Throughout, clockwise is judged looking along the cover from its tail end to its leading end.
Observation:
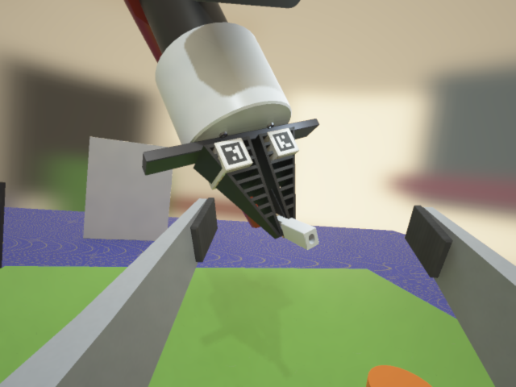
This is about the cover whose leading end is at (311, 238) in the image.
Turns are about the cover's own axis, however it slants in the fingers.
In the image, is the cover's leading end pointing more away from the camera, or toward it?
toward
